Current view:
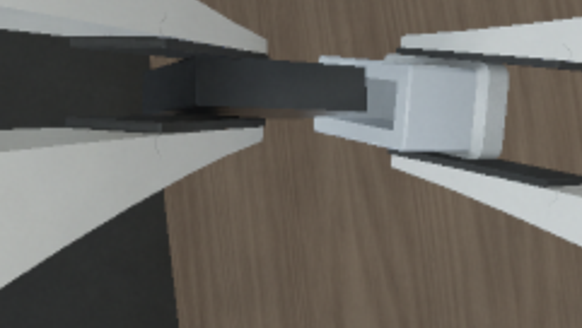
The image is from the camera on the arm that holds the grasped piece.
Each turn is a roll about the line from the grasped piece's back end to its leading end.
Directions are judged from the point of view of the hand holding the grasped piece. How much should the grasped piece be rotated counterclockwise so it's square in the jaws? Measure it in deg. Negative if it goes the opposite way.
-7

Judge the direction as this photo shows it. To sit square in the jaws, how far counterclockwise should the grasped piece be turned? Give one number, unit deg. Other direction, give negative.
-7
